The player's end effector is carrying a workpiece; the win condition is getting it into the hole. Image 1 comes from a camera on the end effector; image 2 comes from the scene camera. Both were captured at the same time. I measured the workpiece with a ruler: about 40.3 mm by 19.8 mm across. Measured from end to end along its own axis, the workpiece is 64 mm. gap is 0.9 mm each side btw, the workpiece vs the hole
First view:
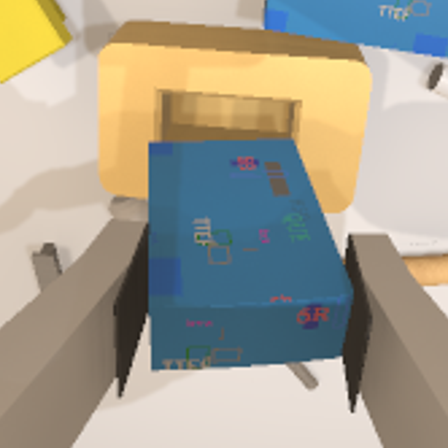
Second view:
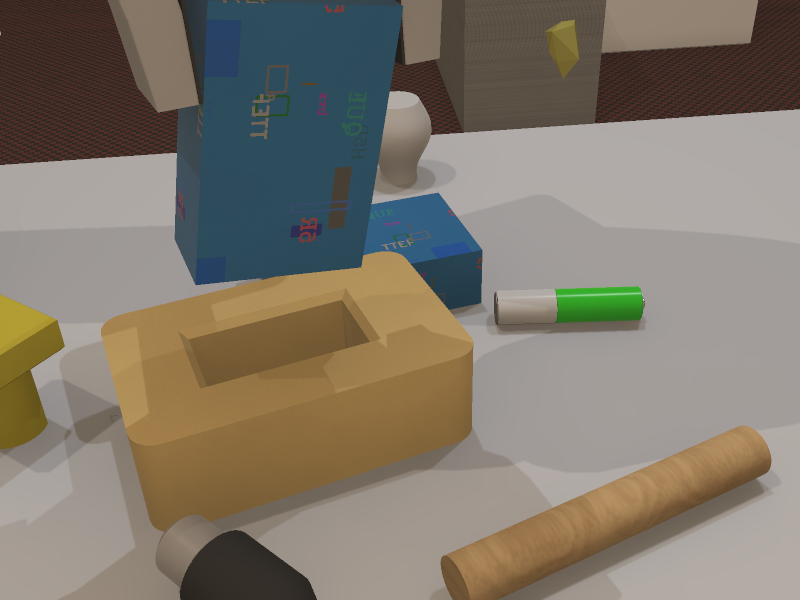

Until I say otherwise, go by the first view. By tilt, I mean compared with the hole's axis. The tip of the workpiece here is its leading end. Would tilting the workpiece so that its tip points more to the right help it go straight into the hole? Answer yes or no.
yes

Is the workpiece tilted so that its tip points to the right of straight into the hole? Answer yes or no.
no

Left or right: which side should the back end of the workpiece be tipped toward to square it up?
Left

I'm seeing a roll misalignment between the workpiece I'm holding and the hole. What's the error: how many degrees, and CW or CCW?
1.6° CCW

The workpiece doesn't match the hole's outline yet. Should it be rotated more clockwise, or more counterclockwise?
It should be rotated more clockwise.

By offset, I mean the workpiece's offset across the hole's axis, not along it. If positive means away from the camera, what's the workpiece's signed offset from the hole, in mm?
+0.7 mm

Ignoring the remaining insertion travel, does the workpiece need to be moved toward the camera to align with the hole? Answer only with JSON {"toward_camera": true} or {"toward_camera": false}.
{"toward_camera": true}

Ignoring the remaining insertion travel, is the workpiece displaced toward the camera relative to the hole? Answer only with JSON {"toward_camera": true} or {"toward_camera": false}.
{"toward_camera": false}

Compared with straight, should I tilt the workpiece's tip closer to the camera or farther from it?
Farther from the camera.

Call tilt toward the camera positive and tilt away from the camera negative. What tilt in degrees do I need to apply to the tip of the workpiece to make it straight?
-3.4°
